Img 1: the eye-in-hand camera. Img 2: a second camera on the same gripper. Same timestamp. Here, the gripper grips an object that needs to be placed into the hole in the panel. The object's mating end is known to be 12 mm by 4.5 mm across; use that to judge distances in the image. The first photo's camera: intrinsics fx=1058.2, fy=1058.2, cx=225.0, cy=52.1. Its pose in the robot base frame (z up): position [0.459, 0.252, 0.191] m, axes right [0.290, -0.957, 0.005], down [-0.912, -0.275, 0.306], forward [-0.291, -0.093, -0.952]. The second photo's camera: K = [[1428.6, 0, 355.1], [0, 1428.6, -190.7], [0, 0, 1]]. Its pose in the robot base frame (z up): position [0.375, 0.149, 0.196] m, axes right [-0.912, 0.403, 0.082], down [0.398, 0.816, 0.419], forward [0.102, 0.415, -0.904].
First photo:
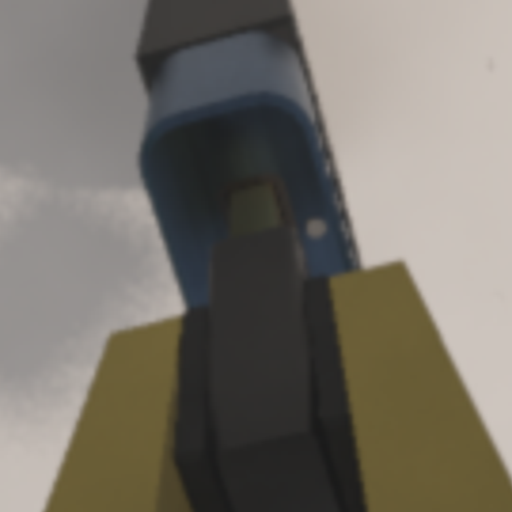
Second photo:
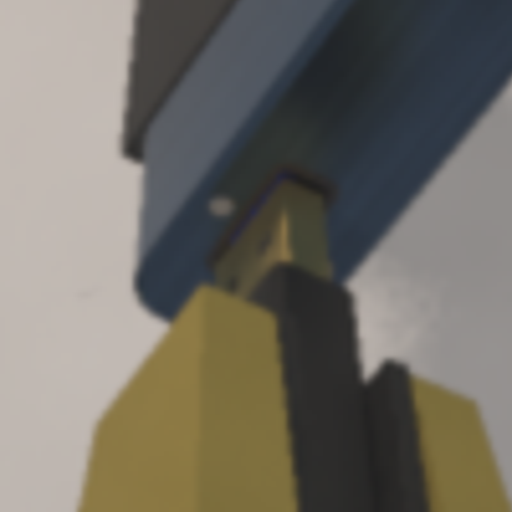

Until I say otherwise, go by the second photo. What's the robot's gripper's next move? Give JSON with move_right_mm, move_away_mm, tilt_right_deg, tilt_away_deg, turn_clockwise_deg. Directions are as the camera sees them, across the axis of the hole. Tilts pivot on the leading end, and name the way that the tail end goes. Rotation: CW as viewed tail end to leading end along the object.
{"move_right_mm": 0.3, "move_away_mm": -0.2, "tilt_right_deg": 0, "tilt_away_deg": 0, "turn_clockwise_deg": 0}
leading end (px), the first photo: x=265, y=237
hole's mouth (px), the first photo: x=265, y=239
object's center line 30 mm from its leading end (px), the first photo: x=279, y=420
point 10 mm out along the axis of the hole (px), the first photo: x=269, y=289
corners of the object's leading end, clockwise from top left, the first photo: x=229, y=191, x=271, y=180, x=301, y=281, x=260, y=291
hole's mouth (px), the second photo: x=272, y=227
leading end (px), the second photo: x=268, y=230
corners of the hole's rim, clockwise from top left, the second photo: x=284, y=167, x=333, y=190, x=259, y=284, x=211, y=263
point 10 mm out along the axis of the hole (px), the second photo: x=275, y=306
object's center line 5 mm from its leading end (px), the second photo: x=270, y=269
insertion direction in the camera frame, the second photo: [-0.08, -0.42, 0.90]
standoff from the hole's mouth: 0.2 mm
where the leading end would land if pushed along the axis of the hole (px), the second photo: x=268, y=229
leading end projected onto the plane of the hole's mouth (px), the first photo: x=265, y=236

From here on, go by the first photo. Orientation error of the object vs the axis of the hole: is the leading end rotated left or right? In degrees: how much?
0°

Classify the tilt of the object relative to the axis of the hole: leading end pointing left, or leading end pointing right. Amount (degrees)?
0°
